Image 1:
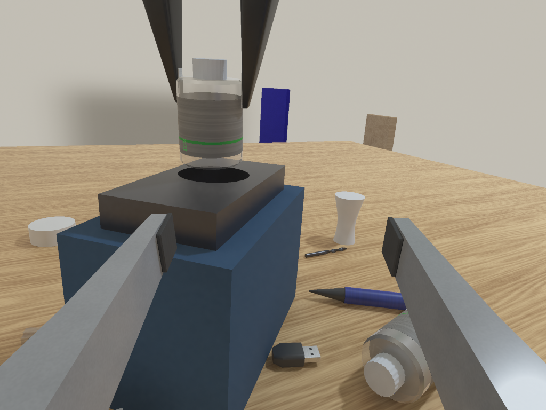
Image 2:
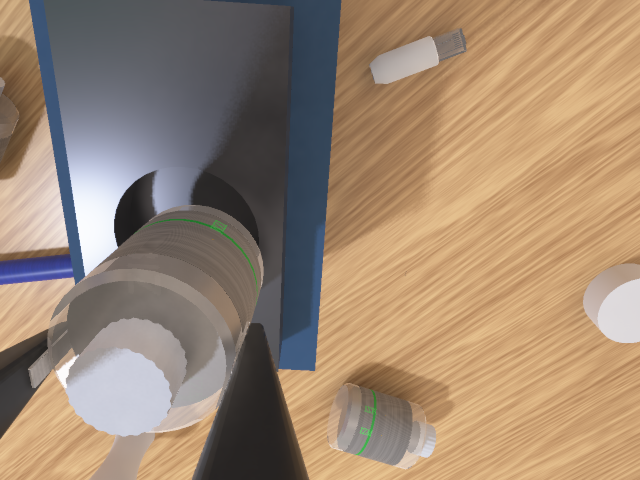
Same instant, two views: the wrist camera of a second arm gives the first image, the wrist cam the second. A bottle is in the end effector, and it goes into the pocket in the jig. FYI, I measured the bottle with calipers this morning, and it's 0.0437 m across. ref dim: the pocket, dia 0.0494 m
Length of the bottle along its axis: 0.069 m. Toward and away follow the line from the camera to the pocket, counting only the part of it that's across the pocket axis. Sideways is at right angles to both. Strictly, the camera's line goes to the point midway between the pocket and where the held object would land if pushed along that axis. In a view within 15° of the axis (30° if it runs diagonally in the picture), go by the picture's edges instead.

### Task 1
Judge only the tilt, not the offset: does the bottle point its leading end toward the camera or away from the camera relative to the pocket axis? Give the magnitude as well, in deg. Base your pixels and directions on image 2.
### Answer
4° away
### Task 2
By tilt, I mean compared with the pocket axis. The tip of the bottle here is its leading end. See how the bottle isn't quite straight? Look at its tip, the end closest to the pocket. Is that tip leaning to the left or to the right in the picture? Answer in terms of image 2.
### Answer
Right
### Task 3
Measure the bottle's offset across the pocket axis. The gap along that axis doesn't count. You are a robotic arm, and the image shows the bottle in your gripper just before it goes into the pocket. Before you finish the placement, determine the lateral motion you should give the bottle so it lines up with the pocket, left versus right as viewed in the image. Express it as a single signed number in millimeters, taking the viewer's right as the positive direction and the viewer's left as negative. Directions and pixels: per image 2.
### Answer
-8.3 mm
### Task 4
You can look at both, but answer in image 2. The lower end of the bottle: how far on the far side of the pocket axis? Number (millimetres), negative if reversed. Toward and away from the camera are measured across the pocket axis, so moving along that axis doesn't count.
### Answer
+3.9
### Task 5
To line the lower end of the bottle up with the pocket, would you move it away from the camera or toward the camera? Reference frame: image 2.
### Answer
toward
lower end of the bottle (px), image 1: (211, 161)
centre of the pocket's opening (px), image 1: (214, 173)
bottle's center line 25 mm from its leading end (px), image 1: (211, 126)
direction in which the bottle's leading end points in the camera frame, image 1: [-0.05, 0.93, 0.37]
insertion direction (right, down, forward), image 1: [-0.06, 0.96, 0.29]
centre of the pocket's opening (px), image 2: (186, 236)
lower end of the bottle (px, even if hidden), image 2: (199, 266)
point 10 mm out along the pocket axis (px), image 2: (179, 249)
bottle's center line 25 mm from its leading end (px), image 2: (178, 299)
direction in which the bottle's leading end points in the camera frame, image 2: [0.01, -0.33, 0.94]
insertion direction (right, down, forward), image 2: [0.01, -0.41, 0.91]
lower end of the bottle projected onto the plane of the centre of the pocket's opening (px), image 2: (203, 256)
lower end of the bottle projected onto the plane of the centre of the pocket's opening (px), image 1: (211, 170)
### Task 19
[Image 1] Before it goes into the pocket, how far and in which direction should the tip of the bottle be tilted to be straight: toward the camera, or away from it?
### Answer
5° toward the camera
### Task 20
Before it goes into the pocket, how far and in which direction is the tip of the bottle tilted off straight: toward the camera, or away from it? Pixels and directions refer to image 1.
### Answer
5° away from the camera
